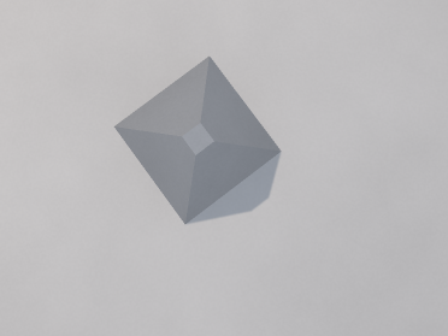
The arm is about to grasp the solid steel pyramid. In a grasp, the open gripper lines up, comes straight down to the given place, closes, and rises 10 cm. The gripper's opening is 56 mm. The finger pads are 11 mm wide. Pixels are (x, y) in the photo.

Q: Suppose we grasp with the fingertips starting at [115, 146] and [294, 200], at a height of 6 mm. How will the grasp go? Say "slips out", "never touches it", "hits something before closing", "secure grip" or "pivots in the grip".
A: slips out
